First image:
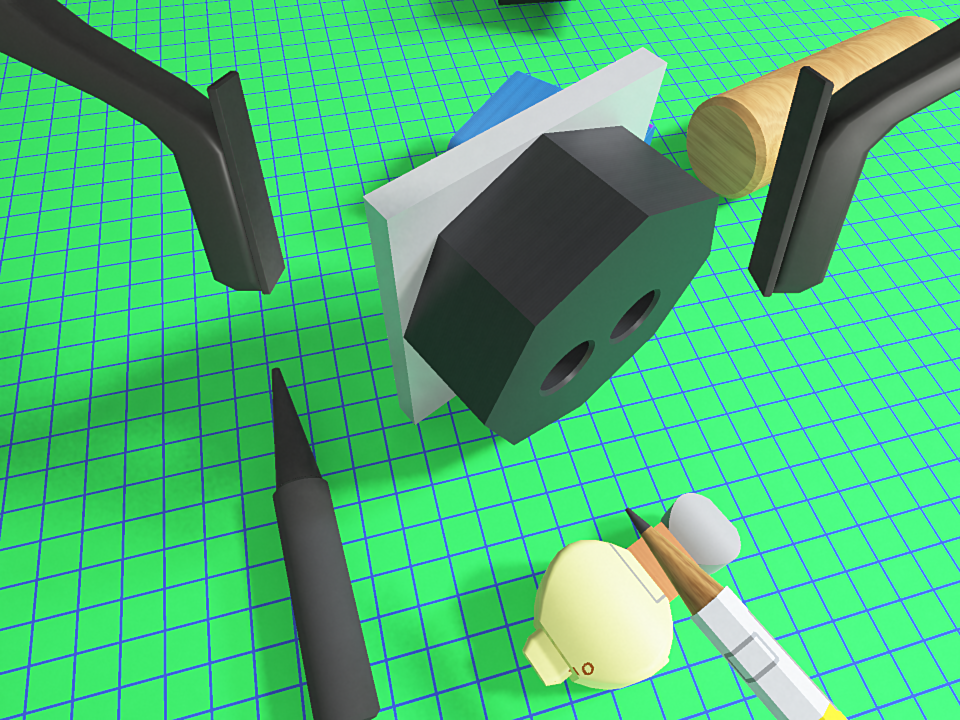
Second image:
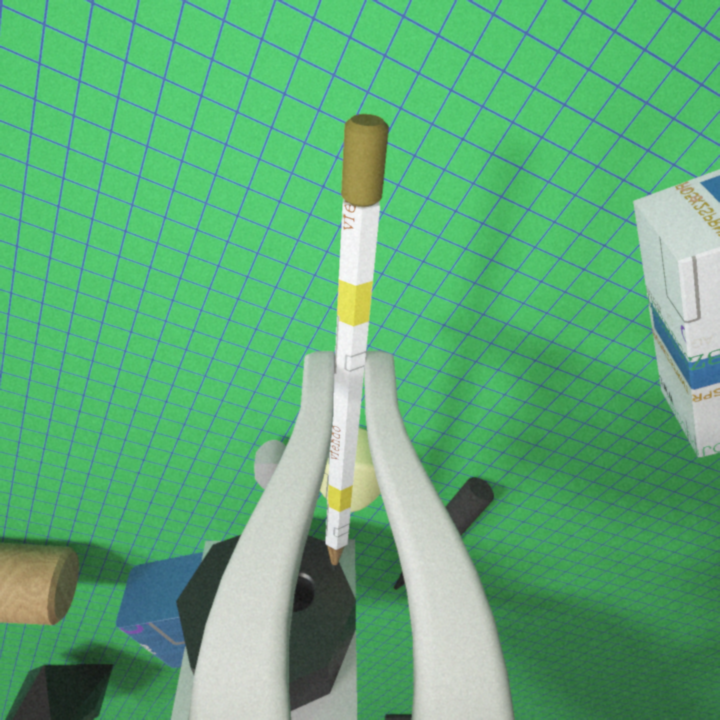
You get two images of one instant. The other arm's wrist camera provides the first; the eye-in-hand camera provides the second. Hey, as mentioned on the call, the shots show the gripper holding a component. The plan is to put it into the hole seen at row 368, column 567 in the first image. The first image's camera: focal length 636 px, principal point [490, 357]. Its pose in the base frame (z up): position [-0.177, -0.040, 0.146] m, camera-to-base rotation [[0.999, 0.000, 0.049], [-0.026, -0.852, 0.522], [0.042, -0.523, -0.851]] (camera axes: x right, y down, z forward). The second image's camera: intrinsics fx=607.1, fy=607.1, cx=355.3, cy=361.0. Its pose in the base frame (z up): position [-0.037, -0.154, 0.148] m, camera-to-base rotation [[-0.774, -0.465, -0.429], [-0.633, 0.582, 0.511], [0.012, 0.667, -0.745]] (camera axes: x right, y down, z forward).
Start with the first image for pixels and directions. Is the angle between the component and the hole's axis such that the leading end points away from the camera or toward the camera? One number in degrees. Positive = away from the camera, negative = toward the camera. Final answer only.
+1

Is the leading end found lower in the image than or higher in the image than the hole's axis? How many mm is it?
lower, 10.5 mm

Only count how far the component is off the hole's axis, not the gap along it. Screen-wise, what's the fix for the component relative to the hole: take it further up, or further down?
Take it further up on the screen.

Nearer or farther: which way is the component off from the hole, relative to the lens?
Nearer
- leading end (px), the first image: [626, 508]
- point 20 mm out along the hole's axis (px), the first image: [641, 439]
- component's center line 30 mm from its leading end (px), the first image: [765, 667]
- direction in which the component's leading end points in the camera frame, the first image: [-0.60, -0.69, 0.40]
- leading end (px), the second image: [334, 569]
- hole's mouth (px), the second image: [296, 591]
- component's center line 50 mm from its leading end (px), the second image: [341, 475]
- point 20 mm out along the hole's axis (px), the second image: [292, 563]
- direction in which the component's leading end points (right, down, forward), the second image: [-0.06, 0.74, 0.67]
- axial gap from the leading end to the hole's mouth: 28.0 mm
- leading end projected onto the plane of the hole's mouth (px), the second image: [335, 609]
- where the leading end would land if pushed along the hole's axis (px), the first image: [515, 394]
